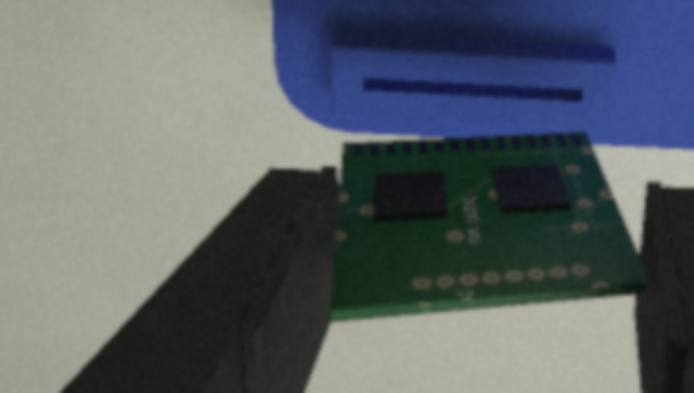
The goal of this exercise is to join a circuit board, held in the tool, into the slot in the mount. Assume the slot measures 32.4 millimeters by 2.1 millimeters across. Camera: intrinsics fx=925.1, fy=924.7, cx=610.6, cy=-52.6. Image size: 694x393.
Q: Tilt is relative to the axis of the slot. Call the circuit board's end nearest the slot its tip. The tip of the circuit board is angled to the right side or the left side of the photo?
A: It is angled to the left side.
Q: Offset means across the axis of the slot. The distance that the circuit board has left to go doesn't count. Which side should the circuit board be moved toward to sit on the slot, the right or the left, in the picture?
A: left
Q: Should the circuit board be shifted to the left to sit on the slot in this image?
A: Yes
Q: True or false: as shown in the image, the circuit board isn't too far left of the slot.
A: True
